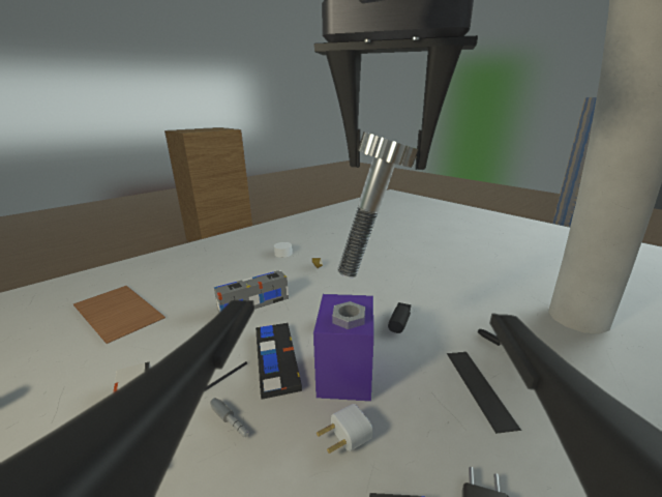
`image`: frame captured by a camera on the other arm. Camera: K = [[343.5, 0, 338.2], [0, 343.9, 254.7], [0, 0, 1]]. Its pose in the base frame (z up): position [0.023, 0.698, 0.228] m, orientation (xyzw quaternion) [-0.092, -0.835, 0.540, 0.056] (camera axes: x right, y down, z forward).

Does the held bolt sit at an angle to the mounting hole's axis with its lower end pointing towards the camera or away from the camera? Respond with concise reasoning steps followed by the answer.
If it were straight, the held bolt would be seen about 63° from end-on
It's seen about 67° from end-on
Its rear end leans 67 - 63 = 4° away from the camera, so its lower end points towards the camera
Final answer: Towards

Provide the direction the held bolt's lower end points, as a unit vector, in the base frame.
[0.29, -0.02, -0.96]

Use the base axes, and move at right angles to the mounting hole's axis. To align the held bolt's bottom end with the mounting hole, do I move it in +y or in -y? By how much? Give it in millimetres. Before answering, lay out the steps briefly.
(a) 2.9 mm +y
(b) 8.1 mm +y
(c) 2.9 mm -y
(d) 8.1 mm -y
Move right ≈ 2.5 mm, along [-0.97, 0.24, 0.00]
Move away from the camera ≈ -2.4 mm, along [-0.24, -0.97, 0.00]
y: 2.5 × 0.24 + -2.4 × -0.97 = 2.9 mm
Final answer: a

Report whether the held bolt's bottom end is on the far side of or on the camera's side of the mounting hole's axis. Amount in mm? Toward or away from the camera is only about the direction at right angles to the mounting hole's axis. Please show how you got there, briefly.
Lower end at (346, 273), mounting hole at (349, 310)
Gap along the axis ≈ 40.9 mm
Pushed straight in, it lands at (346, 309)
Its miss has a component of 1.4 px away from the camera
Scale that way ≈ 0.56 px/mm
Offset = 1.4 / 0.56 = 2.5 mm
Final answer: Far side, 2.5 mm

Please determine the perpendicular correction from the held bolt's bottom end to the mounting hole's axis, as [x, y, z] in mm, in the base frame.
[-1.8, 3.0, 0.0]

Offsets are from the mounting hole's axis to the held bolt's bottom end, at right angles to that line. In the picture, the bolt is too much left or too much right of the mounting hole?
Too much left

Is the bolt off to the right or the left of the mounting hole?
It's off to the left.

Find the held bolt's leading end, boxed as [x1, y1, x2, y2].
[337, 268, 355, 277]

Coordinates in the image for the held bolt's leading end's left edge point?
(337, 270)

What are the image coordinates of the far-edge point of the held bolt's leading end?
(346, 269)

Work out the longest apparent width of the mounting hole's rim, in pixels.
21 px

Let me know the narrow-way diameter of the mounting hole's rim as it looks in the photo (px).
12 px

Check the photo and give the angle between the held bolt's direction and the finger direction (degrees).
17°
